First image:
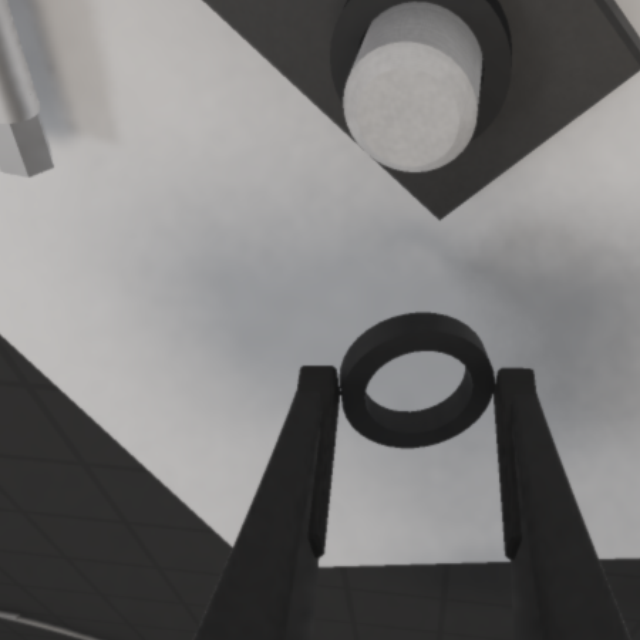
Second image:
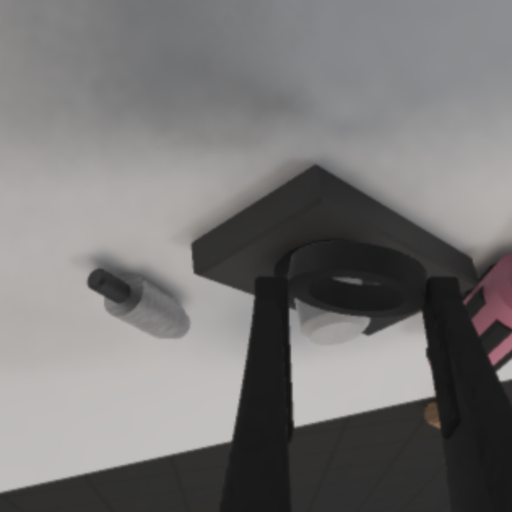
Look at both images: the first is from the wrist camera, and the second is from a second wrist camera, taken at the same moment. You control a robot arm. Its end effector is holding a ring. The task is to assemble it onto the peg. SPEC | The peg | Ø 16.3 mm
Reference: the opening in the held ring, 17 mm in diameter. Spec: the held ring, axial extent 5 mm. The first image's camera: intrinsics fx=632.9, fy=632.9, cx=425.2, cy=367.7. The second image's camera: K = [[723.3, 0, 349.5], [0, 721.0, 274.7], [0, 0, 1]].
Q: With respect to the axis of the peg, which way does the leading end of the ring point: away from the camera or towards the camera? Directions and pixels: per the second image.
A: Towards
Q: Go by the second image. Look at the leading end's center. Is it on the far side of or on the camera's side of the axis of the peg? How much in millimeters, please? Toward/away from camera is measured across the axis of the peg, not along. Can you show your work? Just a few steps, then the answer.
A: The second image: leading end at (358, 267), peg at (336, 334)
The first image: leading end at (414, 373), peg at (407, 120)
Let g be the gap along the axis, d the offset away from the second image's camera, and s the offset to the right in the second image
s ≈ 6.9 mm
In the second image it looks -10.8 mm out along the axis: 0.92 g + 0.39 d - 0.01 s = -10.8
In the first image it looks 36.6 mm out along the axis: 0.47 g - 0.8 d + 0.38 s = 36.6
Solving: g = 5.1 mm, d = -39.5 mm
Final answer: Camera's side, 39.5 mm
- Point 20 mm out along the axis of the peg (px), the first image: (383, 220)
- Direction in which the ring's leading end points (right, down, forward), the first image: [-0.17, -0.63, 0.76]
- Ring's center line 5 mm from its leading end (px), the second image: (355, 294)
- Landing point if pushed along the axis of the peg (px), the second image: (353, 244)
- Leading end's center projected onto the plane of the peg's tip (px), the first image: (417, 350)
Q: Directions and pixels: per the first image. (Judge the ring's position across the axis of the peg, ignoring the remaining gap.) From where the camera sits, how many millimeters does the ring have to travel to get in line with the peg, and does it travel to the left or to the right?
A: 7.1 mm, to the left
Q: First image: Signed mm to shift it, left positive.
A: 7.1 mm
